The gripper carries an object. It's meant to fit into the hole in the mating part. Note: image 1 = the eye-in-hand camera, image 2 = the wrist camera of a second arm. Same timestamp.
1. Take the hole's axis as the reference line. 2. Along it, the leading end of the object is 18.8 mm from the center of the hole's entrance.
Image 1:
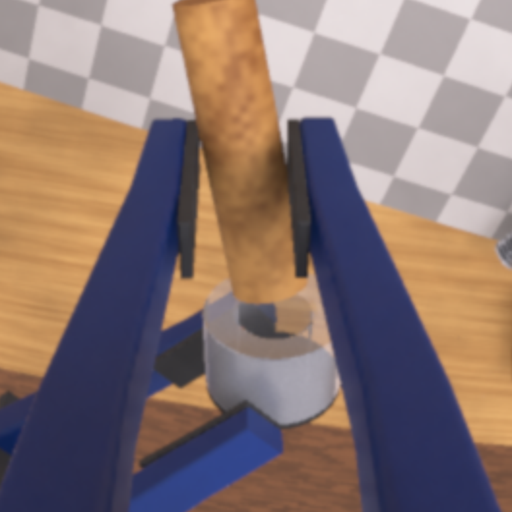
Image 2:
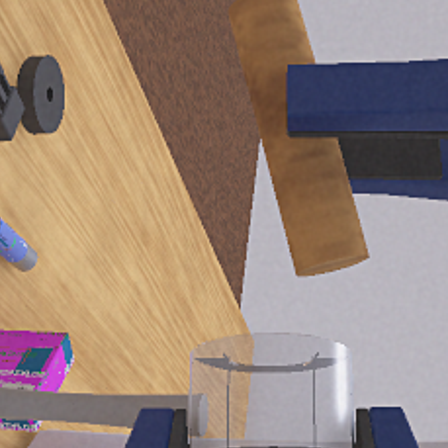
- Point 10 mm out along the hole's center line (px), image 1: (275, 277)
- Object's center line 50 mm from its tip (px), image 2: (275, 51)
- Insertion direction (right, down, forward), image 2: [0.01, 0.96, -0.26]
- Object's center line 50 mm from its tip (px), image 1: (224, 56)
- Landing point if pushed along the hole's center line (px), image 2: (334, 352)
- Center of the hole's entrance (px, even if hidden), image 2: (270, 354)
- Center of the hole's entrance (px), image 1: (274, 310)
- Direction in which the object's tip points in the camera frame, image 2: [0.24, 0.97, -0.08]
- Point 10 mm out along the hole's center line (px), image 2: (270, 308)
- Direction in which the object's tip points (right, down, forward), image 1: [0.19, 0.96, 0.21]
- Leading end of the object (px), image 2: (332, 266)
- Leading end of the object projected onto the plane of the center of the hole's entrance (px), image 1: (269, 349)
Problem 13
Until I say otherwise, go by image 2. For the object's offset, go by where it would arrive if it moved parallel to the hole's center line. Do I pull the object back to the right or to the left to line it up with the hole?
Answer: left
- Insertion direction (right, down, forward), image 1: [0.02, 0.89, 0.45]
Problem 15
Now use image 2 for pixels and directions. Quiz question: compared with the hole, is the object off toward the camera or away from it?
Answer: Toward it
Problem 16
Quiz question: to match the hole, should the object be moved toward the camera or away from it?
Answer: Away from it
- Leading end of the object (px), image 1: (270, 285)
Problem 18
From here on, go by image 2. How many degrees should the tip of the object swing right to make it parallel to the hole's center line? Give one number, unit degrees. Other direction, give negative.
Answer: -13
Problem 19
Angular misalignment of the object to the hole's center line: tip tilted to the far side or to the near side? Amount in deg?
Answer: Far side, 11 deg
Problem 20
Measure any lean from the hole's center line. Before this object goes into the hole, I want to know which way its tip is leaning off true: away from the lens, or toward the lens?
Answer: Away from the lens
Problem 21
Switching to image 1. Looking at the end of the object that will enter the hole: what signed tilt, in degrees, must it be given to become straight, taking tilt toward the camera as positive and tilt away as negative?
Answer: -14°
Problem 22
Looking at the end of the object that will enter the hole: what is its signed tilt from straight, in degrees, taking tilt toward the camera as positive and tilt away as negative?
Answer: 14°
